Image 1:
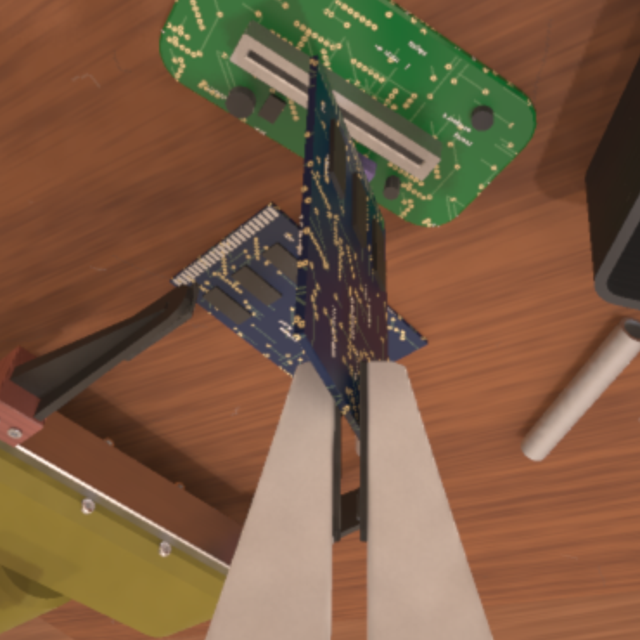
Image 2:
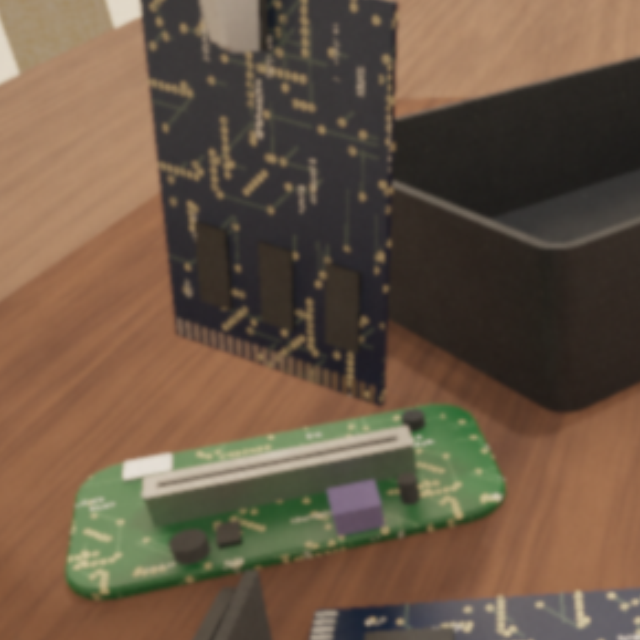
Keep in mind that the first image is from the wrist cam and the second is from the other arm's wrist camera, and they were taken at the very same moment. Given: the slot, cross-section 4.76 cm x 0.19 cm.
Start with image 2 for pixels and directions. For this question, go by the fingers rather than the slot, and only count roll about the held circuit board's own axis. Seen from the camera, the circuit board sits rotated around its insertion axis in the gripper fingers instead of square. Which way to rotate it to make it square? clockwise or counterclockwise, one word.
clockwise
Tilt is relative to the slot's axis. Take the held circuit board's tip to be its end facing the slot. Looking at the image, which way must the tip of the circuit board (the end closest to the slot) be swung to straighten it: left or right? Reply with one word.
right
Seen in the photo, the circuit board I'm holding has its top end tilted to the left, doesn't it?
No
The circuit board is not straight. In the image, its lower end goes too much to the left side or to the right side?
left
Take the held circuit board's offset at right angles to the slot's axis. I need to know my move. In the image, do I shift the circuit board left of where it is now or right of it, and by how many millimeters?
Left of it, 4.0 mm
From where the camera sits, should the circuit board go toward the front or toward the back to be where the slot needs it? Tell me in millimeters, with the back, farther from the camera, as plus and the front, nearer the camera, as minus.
-4.4 mm
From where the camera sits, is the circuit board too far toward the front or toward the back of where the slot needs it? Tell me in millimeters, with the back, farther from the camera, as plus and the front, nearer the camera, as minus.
+4.4 mm
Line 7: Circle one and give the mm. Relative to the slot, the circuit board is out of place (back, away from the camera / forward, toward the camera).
Back, away from the camera, 4.4 mm
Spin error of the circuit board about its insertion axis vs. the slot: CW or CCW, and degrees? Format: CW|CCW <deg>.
CW 41
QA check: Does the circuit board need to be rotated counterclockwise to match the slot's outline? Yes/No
Yes
